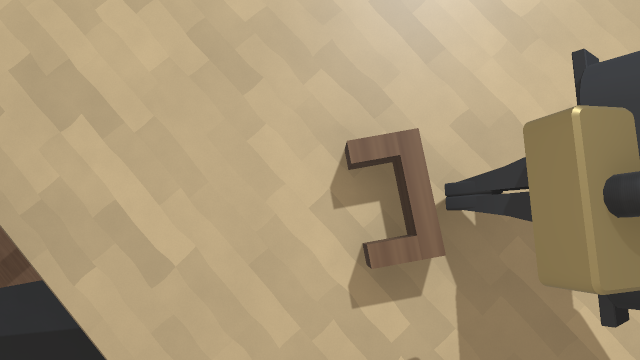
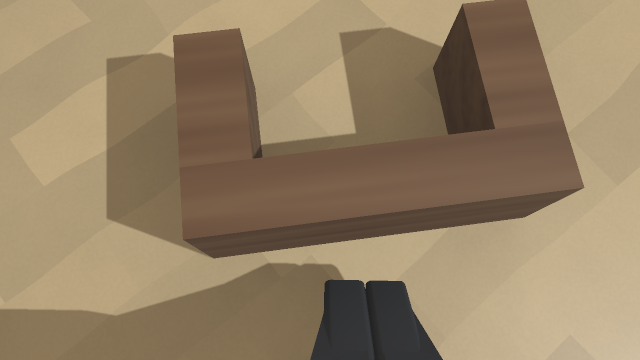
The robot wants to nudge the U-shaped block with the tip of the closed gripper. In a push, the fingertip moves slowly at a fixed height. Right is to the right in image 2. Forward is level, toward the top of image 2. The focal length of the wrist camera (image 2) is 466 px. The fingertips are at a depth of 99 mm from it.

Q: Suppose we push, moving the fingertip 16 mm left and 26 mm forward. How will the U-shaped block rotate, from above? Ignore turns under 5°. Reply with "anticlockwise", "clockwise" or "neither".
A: clockwise

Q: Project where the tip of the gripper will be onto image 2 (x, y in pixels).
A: (288, 189)

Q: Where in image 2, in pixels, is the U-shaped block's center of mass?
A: (366, 155)
